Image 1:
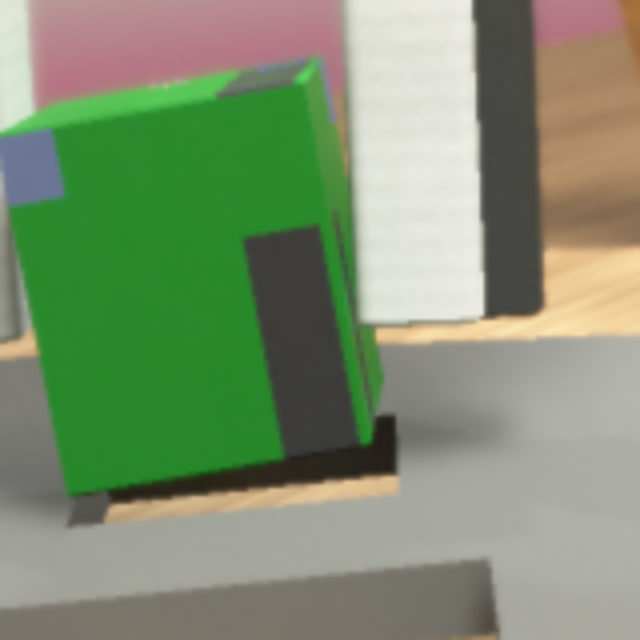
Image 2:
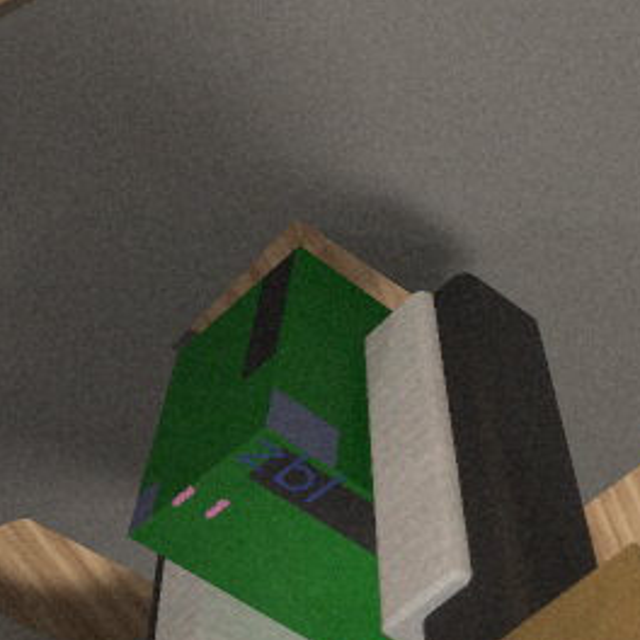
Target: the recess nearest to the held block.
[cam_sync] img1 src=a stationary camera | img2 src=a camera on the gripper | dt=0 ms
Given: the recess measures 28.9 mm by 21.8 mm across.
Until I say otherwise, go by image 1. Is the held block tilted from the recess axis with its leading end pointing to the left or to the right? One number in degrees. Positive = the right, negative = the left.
4.1

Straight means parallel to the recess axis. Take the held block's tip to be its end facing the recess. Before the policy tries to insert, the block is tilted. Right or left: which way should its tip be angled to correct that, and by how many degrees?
Left, 4.1 degrees

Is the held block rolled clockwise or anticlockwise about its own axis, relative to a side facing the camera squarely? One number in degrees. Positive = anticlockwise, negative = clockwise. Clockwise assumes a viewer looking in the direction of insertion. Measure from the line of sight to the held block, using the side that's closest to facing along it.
-6.2

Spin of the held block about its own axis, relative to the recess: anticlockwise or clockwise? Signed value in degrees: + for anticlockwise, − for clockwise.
-1.7

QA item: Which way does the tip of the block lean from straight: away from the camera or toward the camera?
The tip leans 1.5° toward the camera.

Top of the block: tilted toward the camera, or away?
Away
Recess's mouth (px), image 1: (241, 467)
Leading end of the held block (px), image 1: (235, 437)
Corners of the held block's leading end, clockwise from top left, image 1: (114, 429), (384, 382), (371, 447), (67, 499)
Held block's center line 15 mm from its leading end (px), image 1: (194, 224)
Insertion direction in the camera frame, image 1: [0.10, 0.97, 0.21]
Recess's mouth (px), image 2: (342, 355)
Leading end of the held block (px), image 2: (340, 368)
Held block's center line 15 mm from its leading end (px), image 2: (325, 480)
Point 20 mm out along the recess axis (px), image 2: (336, 498)
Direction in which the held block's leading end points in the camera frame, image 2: [0.08, -0.60, 0.80]
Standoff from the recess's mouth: 0.21 cm
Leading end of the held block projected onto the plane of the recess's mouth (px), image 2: (340, 355)
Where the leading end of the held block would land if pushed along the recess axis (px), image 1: (238, 467)
